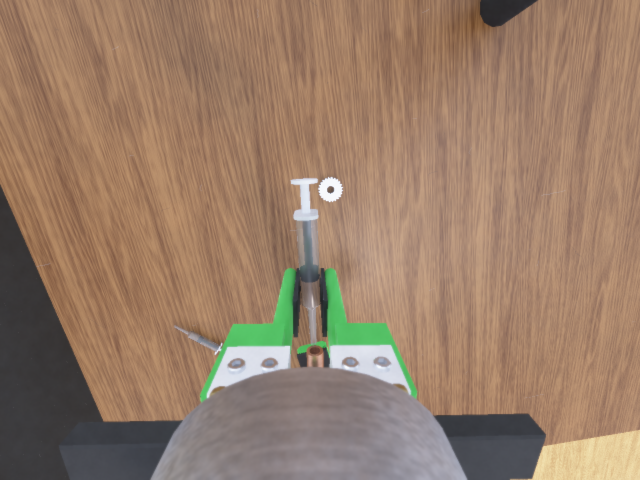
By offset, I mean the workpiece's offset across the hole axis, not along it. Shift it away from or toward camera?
Toward
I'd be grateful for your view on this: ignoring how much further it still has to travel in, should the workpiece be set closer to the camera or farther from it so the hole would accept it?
closer
